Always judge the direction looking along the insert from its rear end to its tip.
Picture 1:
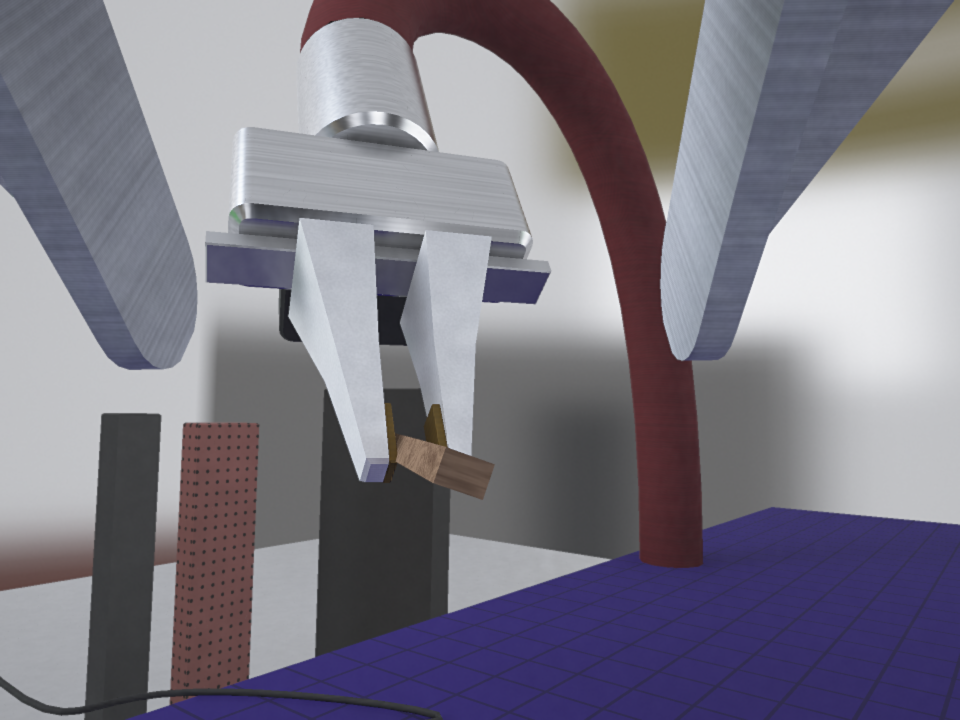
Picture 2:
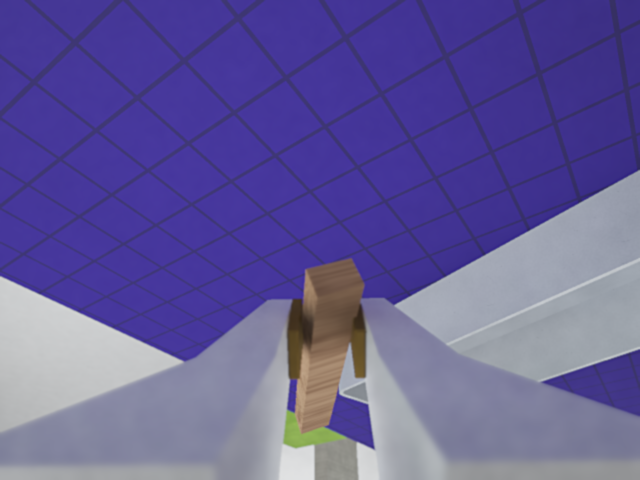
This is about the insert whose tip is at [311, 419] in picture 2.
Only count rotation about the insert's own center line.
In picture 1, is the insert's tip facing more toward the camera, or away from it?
Toward

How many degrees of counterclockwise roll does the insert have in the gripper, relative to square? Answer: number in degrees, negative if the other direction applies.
19

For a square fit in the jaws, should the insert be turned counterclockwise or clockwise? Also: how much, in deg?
Clockwise, 19°
